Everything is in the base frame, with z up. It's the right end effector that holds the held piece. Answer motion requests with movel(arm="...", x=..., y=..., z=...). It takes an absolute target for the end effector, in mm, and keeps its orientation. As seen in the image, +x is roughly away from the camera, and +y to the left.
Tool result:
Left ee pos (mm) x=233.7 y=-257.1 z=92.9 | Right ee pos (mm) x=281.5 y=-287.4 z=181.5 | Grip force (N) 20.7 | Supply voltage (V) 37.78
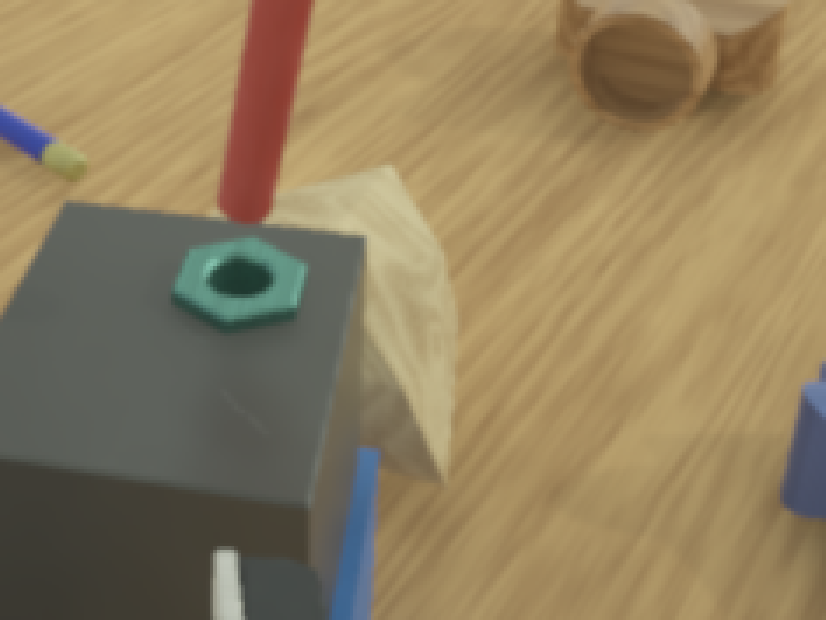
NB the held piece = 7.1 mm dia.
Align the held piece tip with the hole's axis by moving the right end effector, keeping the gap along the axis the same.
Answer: movel(arm="right", x=284.0, y=-286.9, z=181.5)
